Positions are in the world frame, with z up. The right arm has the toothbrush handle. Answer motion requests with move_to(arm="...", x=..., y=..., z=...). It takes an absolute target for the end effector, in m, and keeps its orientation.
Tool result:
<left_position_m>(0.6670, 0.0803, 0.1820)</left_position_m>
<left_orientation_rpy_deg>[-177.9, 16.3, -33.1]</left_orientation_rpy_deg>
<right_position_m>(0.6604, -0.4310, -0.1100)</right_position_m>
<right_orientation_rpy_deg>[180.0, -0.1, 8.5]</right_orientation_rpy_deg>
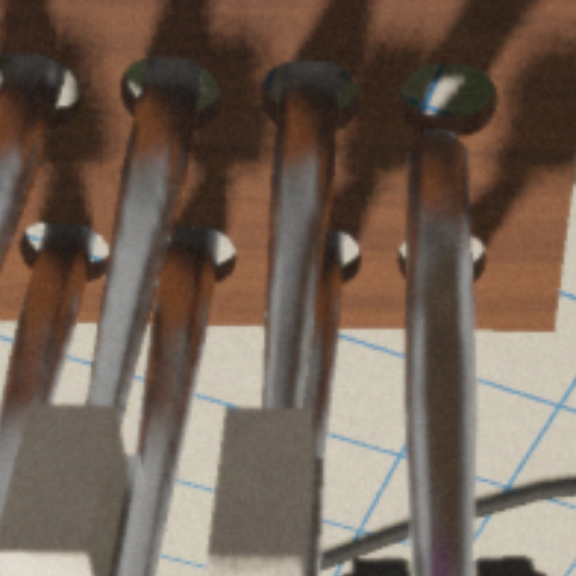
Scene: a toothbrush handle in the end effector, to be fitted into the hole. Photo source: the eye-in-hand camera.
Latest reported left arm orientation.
[-177.9, 16.3, -33.1]
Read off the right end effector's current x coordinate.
0.6604 m
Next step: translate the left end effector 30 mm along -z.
move_to(arm="left", x=0.6670, y=0.0803, z=0.1520)
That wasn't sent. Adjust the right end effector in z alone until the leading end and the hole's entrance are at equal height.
move_to(arm="right", x=0.6604, y=-0.4310, z=-0.1207)
